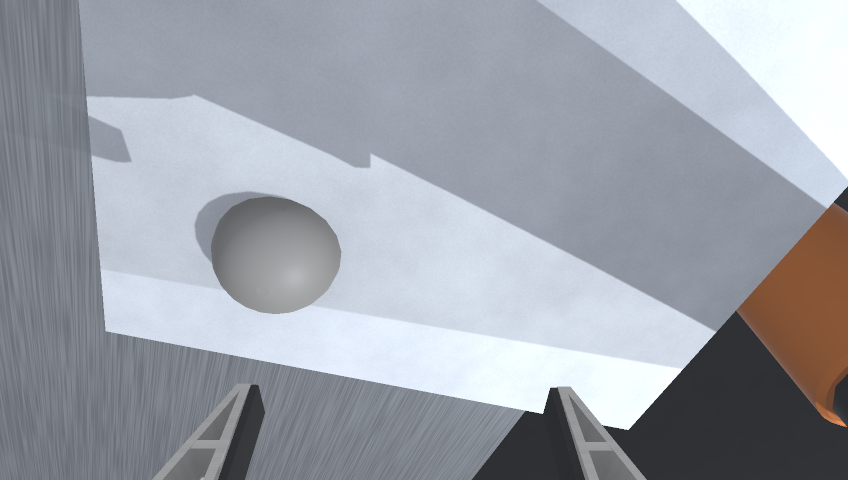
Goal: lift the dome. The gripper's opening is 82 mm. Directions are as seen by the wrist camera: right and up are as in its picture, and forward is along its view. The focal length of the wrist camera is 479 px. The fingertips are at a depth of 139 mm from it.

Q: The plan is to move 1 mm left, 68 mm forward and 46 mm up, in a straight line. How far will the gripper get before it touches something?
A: About 65 mm
